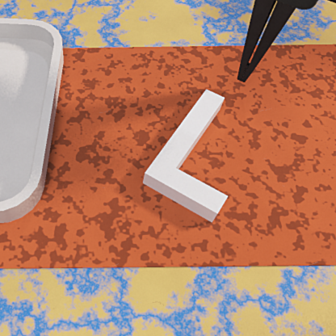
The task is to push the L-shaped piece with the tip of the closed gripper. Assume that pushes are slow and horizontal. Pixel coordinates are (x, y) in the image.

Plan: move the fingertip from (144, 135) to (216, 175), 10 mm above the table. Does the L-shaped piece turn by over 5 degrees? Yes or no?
Yes
